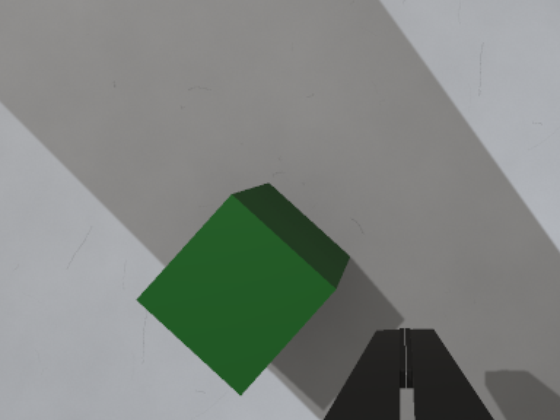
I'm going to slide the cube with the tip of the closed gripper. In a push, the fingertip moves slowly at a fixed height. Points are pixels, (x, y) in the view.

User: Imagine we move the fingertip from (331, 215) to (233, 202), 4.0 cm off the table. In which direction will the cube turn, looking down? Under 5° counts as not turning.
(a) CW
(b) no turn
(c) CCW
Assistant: c

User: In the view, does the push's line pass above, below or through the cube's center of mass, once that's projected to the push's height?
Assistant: Above it
